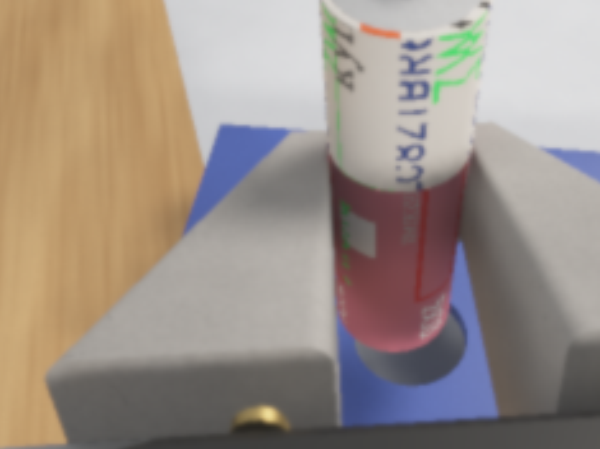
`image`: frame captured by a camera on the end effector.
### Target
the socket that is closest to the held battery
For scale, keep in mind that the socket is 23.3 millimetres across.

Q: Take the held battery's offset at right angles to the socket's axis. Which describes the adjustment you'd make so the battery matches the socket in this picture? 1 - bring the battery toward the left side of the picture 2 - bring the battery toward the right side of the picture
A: 2

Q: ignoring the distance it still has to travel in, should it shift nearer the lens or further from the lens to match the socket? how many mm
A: further from the lens, 2.6 mm

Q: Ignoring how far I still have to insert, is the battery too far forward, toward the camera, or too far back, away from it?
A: It's too far forward.

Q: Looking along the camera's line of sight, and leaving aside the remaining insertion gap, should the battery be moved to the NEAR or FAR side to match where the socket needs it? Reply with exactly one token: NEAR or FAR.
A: FAR
